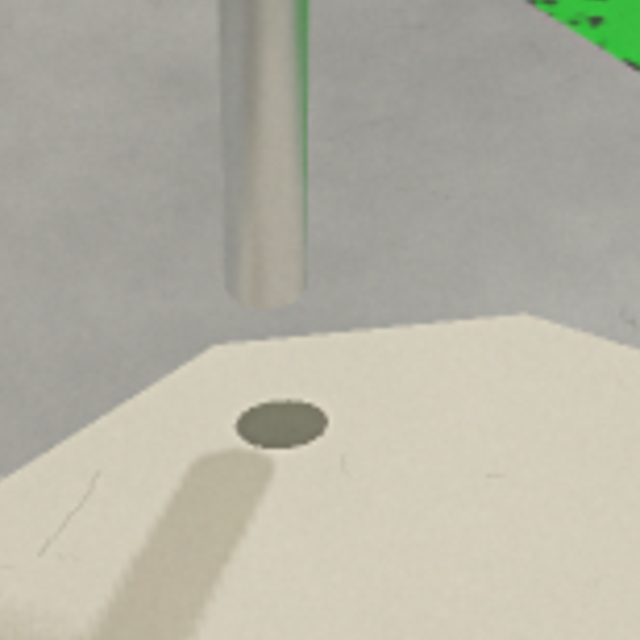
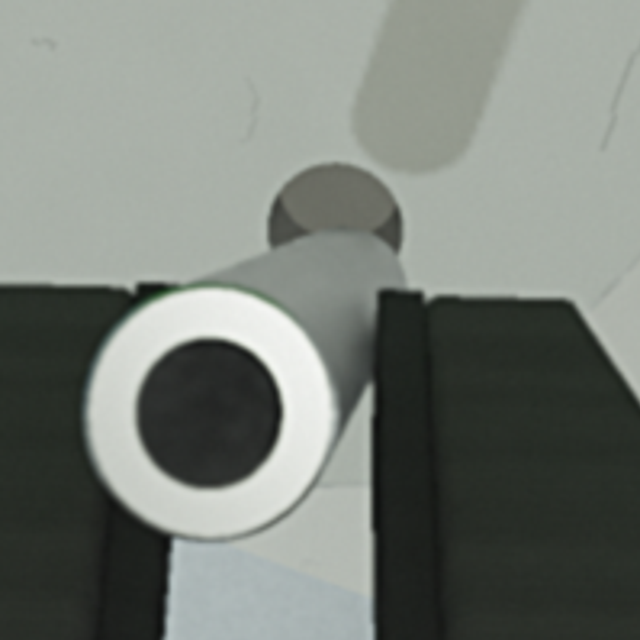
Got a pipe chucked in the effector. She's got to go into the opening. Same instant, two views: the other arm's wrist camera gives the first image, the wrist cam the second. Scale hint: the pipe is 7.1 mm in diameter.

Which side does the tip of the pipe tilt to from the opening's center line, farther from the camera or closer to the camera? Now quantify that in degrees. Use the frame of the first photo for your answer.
farther, 12°
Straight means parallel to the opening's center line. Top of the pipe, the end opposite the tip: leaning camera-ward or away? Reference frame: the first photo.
Camera-ward
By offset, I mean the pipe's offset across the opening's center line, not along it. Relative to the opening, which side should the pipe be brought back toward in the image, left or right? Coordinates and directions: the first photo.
Right
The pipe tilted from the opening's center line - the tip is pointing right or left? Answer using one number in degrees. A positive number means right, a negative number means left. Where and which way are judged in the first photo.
-2
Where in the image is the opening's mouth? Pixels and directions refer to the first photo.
(281, 424)
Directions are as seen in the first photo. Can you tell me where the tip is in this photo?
(265, 281)
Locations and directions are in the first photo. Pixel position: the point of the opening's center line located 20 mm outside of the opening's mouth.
(270, 217)
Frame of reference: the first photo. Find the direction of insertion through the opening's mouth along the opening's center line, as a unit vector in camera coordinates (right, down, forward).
[0.02, 0.92, 0.39]
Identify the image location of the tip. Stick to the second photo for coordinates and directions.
(342, 293)
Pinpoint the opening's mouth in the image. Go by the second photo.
(335, 230)
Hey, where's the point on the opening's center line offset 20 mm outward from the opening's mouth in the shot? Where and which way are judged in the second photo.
(326, 323)
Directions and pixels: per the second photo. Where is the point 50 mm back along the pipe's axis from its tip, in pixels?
(276, 352)
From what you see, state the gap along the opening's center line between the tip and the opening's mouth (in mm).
14.0 mm
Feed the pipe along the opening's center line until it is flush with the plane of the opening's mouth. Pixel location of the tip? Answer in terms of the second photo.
(347, 230)
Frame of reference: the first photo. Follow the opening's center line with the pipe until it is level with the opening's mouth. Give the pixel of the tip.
(273, 424)
